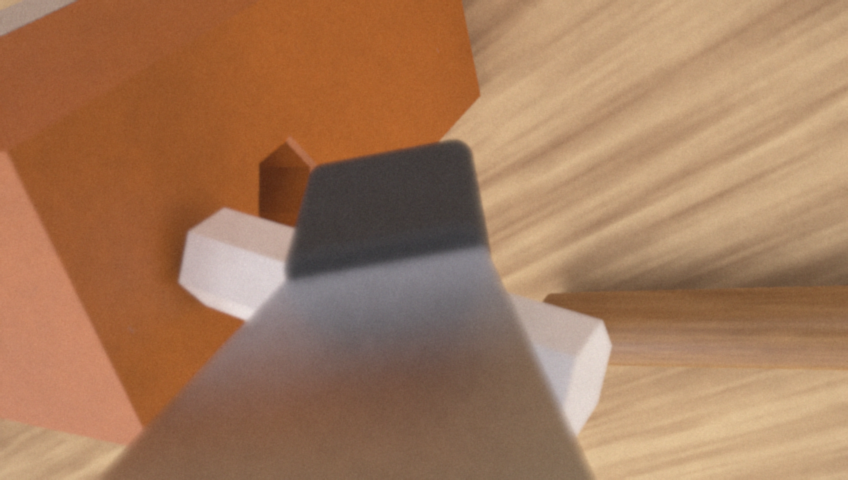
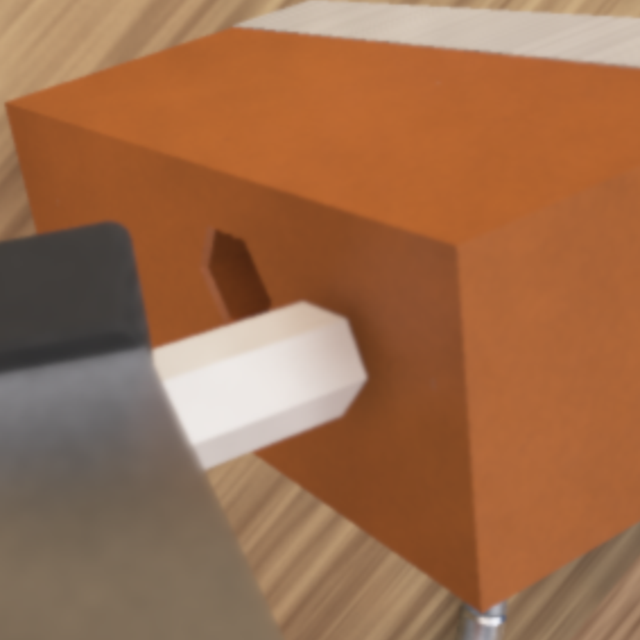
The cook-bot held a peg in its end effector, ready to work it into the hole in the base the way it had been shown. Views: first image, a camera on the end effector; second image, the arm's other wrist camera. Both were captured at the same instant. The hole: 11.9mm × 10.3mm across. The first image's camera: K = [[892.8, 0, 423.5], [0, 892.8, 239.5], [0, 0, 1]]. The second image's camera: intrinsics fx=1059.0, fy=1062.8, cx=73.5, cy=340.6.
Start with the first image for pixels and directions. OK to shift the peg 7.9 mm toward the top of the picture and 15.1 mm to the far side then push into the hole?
Not yet. Swing the peg's back end 11° toward the top of the picture, pivoting on its leading end. Turn it 2° counterclockwise, as seen from its back end. Then make that move, and guide it straight in.
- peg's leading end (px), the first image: [215, 256]
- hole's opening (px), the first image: [288, 190]
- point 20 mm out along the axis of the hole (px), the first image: [434, 194]
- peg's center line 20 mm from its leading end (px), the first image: [370, 308]
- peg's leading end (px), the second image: [322, 358]
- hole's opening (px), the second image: [234, 284]
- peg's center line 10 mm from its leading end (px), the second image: [234, 389]
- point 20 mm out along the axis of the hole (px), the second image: [62, 356]
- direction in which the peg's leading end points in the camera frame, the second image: [0.85, -0.26, 0.46]
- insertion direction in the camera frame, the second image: [0.88, -0.36, 0.31]
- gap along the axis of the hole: 2.1 mm
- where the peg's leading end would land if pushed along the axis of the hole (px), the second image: [341, 349]
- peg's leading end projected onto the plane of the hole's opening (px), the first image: [199, 255]
